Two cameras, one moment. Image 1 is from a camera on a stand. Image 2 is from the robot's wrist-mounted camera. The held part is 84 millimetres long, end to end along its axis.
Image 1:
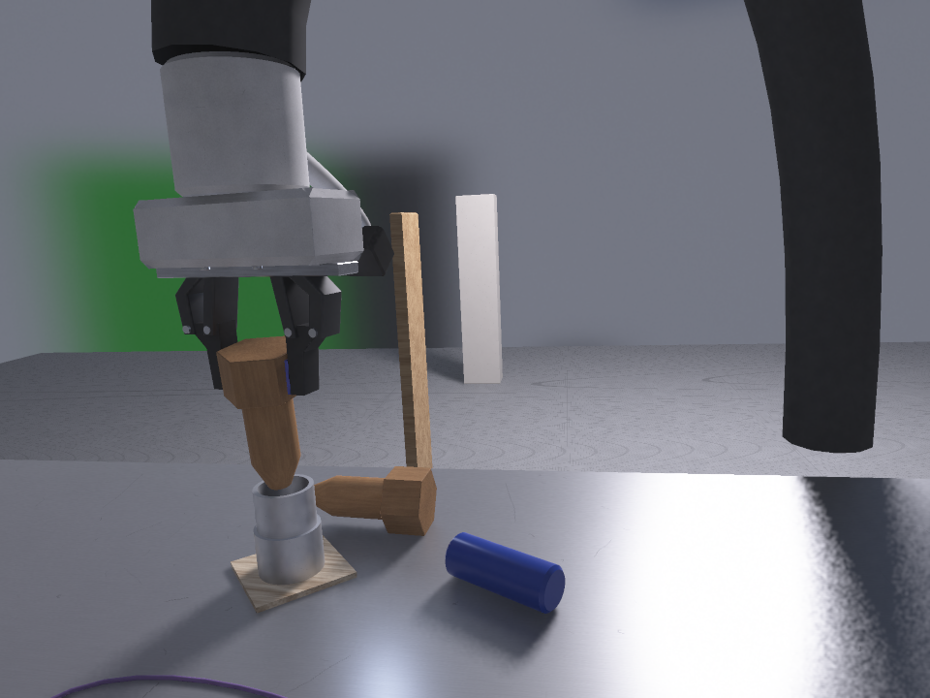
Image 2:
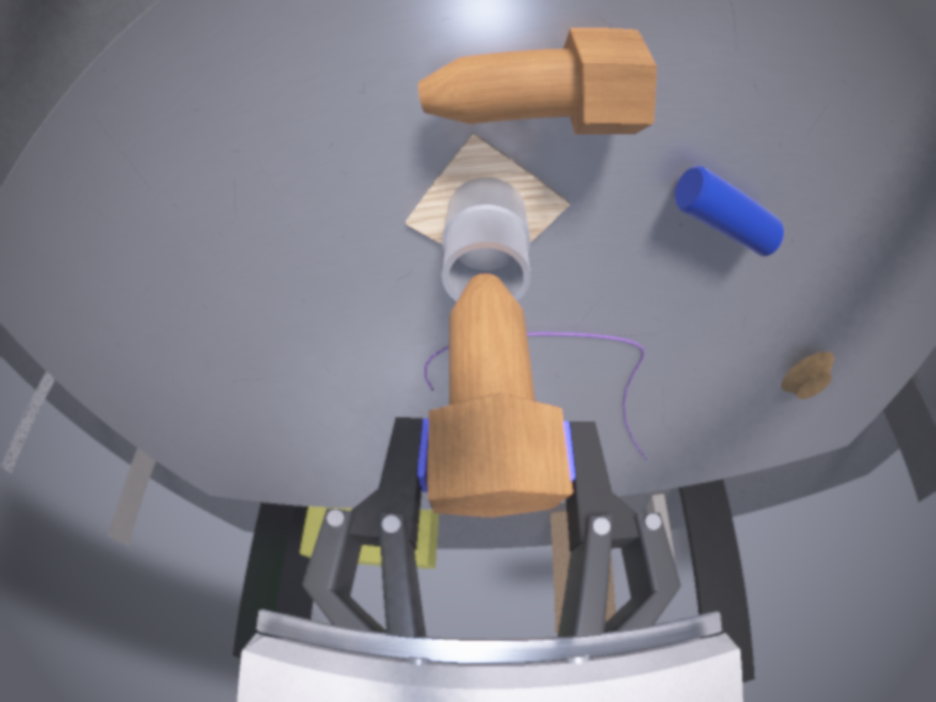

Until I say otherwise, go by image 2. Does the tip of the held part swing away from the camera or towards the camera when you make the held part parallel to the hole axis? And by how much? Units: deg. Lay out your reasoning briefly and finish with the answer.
Tip at [484, 285]
50 mm back along its center line: [491, 401]
If it were straight, that would be at [483, 391]
The difference has a component of 11.5 px away from the camera
At about 1.74 px/mm, that's 11.5 / 1.74 = 6.6 mm
Its back end leans asin(6.6 / 50) = 8° that way, so its tip points towards the camera
So: away, 8 deg

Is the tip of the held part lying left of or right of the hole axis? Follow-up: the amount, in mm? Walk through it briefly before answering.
Tip at [484, 285], hole at [486, 278]
Gap along the axis ≈ 2.1 mm
Pushed straight in, it lands at [484, 282]
Its miss has a component of 1.5 px left
Scale that way ≈ 2.53 px/mm
Offset = 1.5 / 2.53 = 0.6 mm
So: left, 0.6 mm

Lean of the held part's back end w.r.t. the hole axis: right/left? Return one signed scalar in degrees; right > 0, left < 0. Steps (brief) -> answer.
Tip at [484, 285]
50 mm back along its center line: [491, 401]
If it were straight, that would be at [483, 391]
The difference has a component of 8.6 px right
At about 3.16 px/mm, that's 8.6 / 3.16 = 2.7 mm
Its back end leans asin(2.7 / 50) = 3° that way, so its tip points left
So: 3

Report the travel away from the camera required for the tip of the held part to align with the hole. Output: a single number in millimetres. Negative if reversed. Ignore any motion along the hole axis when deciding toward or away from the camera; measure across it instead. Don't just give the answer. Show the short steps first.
Image 2: tip at [484, 285], hole at [486, 278]
Image 1: tip at [280, 483], hole at [283, 485]
Let g be the gap along the axis, d the offset away from image 2's camera, and s the offset to the right in image 2
s ≈ -0.6 mm
In image 2 it looks 2.8 mm out along the axis: 0.63 g + 0.77 d = 2.8
In image 1 it looks 1.5 mm out along the axis: 0.93 g - 0.29 d - 0.23 s = 1.5
Solving: g = 2.1 mm, d = 1.9 mm
So: -1.9
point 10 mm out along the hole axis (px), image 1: [281, 469]
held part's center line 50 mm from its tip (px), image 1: [267, 405]
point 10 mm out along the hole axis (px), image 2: [486, 295]
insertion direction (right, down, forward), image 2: [0.02, -0.77, 0.64]
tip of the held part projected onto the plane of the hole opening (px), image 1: [280, 486]

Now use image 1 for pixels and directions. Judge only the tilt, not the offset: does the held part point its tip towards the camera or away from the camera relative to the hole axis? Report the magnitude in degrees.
away, 8 deg
